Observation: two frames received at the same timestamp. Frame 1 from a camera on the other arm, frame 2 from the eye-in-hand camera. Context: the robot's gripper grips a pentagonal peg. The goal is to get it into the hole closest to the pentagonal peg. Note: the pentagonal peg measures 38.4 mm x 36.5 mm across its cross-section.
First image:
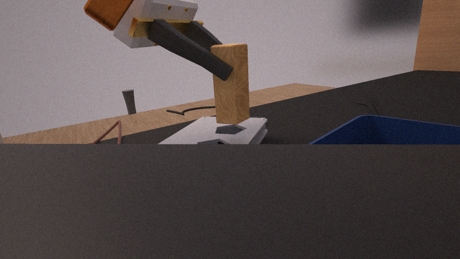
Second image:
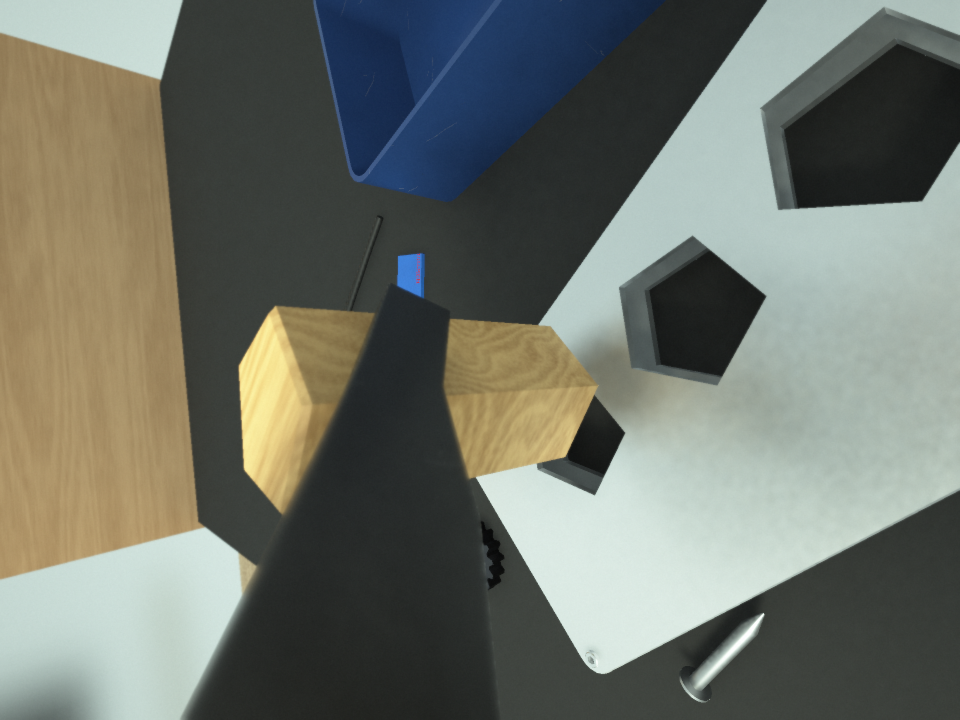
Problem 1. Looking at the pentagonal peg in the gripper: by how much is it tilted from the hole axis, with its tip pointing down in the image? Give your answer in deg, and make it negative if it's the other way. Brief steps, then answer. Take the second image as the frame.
Tip at (544, 392)
50 mm back along its center line: (403, 402)
If it were straight, that would be at (404, 413)
The difference has a component of 10.3 px up in the image
At about 4.3 px/mm, that's 10.3 / 4.3 = 2.4 mm
Its rear end leans asin(2.4 / 50) = 3° that way, so its tip points down in the image
Final answer: 3
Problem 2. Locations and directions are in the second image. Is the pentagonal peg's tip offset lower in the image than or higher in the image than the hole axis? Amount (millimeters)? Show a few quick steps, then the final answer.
Tip at (544, 392), hole at (570, 434)
Gap along the axis ≈ 16.7 mm
Pushed straight in, it lands at (577, 387)
Its miss has a component of 44.7 px up in the image
Scale that way ≈ 3.04 px/mm
Offset = 44.7 / 3.04 = 14.7 mm
Final answer: higher, 14.7 mm
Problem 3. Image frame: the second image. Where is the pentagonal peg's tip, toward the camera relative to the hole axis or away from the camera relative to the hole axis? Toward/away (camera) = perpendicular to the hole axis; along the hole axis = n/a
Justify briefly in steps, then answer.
The second image: tip at (544, 392), hole at (570, 434)
The first image: tip at (231, 119), hole at (229, 129)
Let g be the gap along the axis, d the offset away from the second image's camera, and s the offset downward in the second image
s ≈ -14.7 mm
In the second image it looks 4.0 mm out along the axis: 0.63 g + 0.78 d + 0.06 s = 4.0
In the first image it looks 10.9 mm out along the axis: 0.95 g + 0.19 d + 0.25 s = 10.9
Solving: g = 16.8 mm, d = -7.3 mm
Final answer: toward
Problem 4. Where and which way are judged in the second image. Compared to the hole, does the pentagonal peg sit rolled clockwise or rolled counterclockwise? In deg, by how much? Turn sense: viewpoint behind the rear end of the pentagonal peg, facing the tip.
0°
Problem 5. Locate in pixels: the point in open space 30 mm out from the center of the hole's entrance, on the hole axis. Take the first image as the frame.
(227, 105)
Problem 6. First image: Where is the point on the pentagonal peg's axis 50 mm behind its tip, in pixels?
(229, 75)
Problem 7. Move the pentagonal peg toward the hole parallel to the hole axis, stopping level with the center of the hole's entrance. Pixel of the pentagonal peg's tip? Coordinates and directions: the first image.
(232, 133)
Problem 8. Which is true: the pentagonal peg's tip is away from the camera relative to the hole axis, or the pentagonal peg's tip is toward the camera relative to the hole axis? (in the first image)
toward
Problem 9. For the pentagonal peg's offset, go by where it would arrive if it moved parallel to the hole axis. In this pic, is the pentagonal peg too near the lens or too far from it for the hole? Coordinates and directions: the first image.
Too near
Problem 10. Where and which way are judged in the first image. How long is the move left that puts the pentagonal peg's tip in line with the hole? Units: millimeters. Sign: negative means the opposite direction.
3.3
